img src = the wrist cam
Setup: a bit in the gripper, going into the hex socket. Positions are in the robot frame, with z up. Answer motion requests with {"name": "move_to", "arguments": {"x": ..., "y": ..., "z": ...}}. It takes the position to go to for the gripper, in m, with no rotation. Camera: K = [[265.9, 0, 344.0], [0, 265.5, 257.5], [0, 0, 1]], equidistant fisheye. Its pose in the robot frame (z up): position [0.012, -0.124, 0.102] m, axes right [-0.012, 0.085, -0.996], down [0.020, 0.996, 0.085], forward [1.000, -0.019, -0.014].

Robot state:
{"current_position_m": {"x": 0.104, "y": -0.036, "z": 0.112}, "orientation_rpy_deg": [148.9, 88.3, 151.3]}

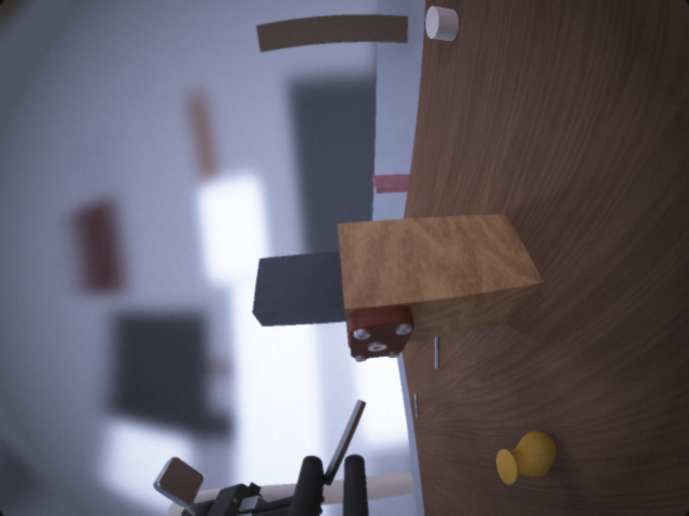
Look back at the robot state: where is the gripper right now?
{"x": 0.104, "y": -0.036, "z": 0.112}
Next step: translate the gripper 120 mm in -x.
{"name": "move_to", "arguments": {"x": -0.016, "y": -0.036, "z": 0.112}}
